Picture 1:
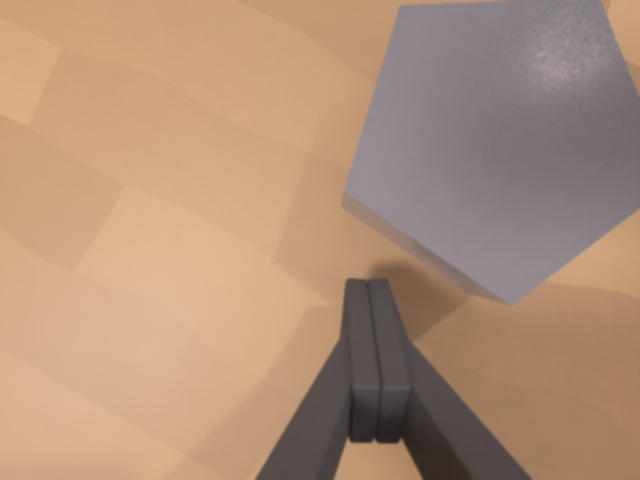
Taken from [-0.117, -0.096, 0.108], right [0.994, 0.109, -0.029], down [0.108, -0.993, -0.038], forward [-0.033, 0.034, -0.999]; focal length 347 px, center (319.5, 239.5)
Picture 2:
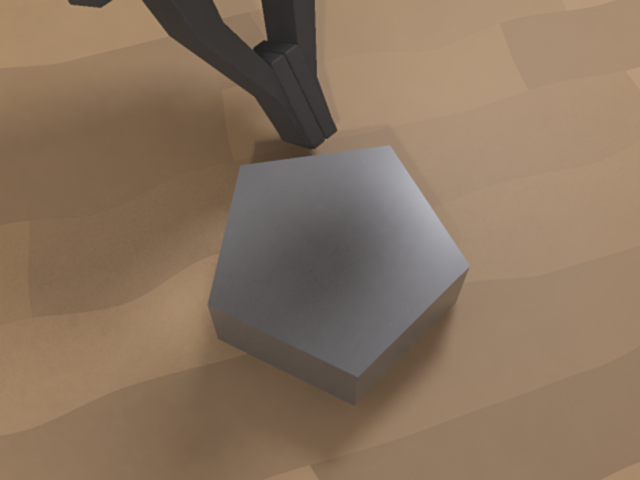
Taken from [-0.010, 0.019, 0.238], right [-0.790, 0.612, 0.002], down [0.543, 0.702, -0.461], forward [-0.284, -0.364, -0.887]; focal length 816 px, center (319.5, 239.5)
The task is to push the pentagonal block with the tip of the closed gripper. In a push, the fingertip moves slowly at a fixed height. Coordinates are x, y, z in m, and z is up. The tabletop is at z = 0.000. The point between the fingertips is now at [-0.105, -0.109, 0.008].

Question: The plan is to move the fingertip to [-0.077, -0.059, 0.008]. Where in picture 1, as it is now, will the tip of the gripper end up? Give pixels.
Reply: [480, 142]

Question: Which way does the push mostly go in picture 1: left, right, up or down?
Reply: up

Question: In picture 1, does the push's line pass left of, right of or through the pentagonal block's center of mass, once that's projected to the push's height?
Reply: Through it

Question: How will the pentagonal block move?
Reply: It slides along with almost no turn.
